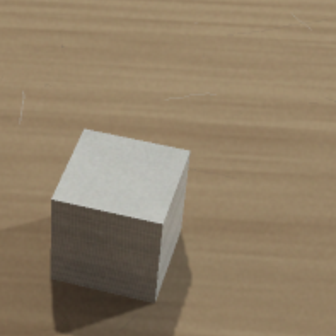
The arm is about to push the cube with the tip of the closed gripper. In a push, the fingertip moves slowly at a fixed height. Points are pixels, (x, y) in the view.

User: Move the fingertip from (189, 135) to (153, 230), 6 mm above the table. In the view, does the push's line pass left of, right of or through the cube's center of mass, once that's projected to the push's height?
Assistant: Right of it

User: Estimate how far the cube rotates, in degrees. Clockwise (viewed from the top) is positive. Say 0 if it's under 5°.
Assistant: 53
